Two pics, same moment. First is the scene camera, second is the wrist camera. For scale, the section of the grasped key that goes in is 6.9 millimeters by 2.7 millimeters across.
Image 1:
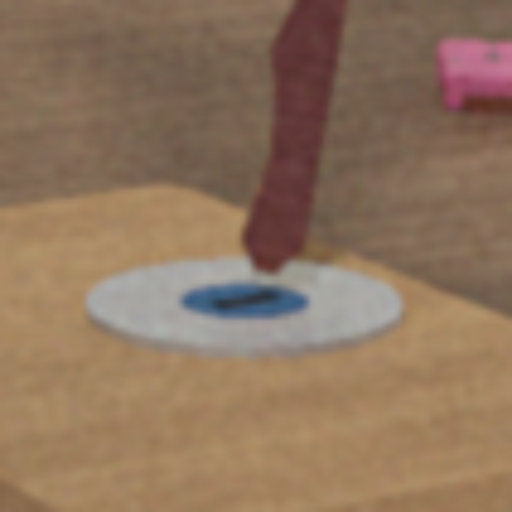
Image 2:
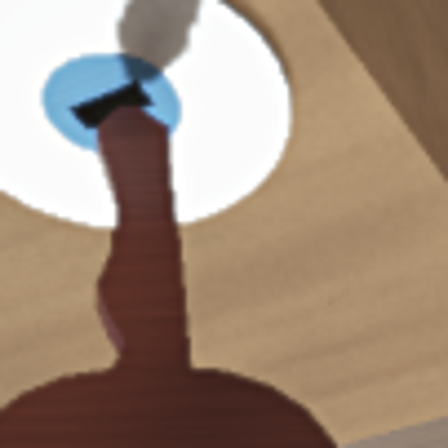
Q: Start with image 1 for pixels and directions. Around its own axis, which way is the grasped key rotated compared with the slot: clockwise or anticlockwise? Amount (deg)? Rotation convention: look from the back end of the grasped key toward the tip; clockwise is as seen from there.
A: Clockwise, 32 deg
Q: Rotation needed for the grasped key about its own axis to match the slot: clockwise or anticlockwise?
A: Anticlockwise
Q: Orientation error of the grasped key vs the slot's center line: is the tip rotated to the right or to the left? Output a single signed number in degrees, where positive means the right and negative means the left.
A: -9
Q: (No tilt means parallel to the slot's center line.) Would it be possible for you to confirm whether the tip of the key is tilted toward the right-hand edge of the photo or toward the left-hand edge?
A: It is tilted toward the left-hand edge.
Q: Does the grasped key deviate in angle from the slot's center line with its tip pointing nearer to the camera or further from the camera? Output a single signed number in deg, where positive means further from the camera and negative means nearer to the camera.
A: -6
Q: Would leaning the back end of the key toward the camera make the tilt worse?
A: No
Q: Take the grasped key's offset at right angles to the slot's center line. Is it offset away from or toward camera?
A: Away
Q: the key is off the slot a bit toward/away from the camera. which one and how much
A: away, 1 mm
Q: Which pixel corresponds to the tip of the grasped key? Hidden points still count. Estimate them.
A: (264, 271)
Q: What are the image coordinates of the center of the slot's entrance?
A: (244, 301)
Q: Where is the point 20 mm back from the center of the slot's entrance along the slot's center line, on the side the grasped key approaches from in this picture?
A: (247, 105)
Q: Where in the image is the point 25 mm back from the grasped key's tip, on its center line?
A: (307, 25)
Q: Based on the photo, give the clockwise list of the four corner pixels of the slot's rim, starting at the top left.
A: (204, 302), (267, 292), (285, 299), (221, 310)
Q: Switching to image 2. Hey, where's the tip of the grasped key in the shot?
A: (129, 119)
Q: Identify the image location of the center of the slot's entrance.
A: (111, 105)
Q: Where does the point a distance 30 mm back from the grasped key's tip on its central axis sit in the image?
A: (143, 375)
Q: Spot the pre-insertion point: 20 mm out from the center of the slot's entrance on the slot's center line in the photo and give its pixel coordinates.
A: (79, 278)
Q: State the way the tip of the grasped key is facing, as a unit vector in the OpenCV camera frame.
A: [-0.05, -0.56, 0.83]
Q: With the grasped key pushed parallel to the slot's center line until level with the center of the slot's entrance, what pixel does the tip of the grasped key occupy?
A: (132, 97)
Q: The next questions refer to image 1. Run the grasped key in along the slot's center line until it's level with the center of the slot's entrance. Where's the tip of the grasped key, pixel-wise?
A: (264, 298)
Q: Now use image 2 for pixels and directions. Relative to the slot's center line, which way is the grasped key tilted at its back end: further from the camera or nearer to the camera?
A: Nearer
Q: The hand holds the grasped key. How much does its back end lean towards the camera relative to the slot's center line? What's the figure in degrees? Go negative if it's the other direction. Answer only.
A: +7
